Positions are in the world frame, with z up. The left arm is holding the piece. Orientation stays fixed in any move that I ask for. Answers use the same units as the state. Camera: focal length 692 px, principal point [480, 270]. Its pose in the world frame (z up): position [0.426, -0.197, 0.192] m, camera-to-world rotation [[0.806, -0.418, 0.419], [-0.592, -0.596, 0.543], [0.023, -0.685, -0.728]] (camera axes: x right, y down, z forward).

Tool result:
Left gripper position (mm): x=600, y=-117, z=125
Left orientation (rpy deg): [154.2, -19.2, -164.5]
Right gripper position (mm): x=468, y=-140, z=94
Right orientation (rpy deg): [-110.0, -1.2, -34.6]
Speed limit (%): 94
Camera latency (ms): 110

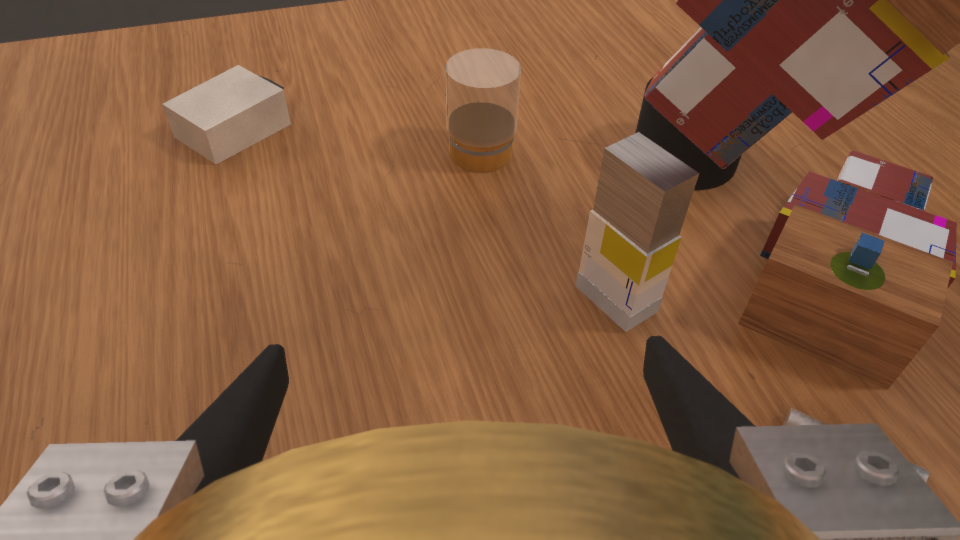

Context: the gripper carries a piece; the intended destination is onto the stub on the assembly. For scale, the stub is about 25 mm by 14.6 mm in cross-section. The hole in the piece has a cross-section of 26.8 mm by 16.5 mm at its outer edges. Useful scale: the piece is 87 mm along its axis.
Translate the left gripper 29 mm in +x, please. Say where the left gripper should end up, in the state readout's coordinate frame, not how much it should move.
x=629, y=-117, z=125

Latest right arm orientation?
[-110.0, -1.2, -34.6]
